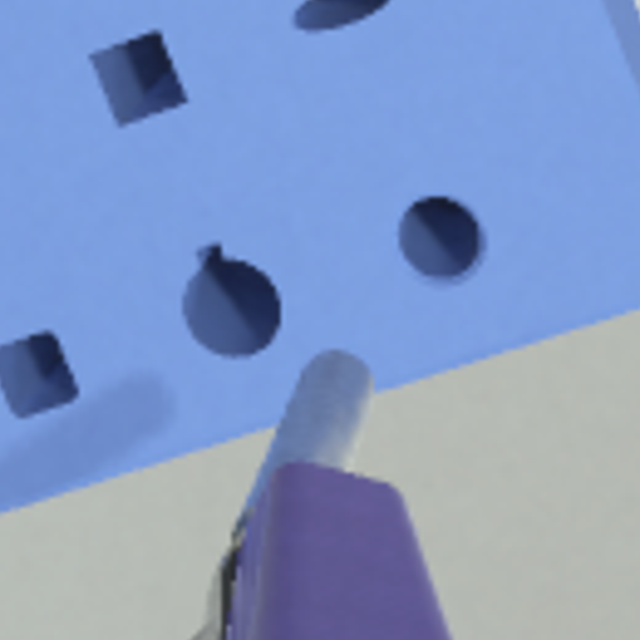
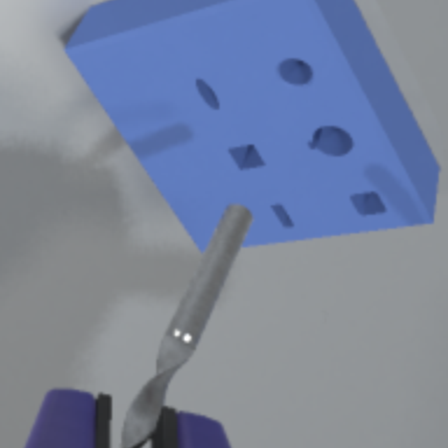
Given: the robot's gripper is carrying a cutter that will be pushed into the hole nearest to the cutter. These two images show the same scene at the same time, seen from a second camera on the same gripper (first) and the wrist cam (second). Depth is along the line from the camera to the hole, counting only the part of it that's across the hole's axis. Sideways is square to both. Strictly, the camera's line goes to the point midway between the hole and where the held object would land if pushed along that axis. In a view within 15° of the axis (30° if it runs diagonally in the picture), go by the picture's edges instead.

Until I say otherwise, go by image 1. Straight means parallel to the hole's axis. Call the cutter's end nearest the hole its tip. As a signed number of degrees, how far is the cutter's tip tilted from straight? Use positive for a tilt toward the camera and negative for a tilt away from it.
-5°
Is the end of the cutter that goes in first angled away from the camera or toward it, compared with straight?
away
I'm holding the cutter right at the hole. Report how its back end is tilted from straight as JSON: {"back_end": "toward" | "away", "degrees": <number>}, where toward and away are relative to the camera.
{"back_end": "toward", "degrees": 5}
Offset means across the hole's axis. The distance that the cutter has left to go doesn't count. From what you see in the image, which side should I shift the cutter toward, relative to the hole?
The right
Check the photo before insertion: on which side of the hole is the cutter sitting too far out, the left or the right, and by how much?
The left, 3 mm
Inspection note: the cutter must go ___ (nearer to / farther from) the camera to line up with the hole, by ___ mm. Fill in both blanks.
Farther from, 2 mm
